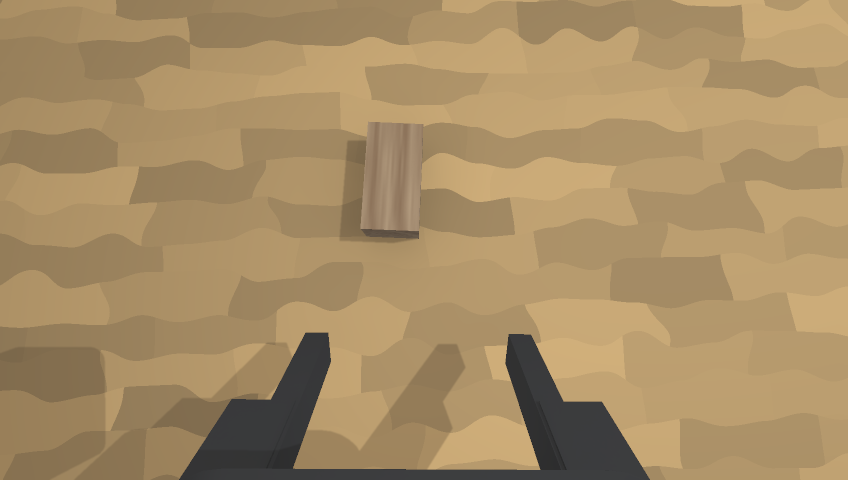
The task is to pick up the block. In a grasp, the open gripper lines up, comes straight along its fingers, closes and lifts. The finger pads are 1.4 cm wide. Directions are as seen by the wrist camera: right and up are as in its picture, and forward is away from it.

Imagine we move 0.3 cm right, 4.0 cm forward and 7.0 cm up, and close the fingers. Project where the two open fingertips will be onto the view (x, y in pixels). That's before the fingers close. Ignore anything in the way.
(357, 185) and (493, 187)

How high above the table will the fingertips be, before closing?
1.0 cm

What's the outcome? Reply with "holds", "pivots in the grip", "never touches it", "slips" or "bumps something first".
holds

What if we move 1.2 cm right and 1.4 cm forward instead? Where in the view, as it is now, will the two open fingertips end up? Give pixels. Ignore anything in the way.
(366, 336) and (526, 337)

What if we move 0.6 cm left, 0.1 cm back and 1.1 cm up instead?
(312, 319) and (490, 321)

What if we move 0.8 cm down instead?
(330, 364) and (506, 366)

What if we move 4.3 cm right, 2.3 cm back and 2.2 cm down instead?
(440, 434) and (650, 435)
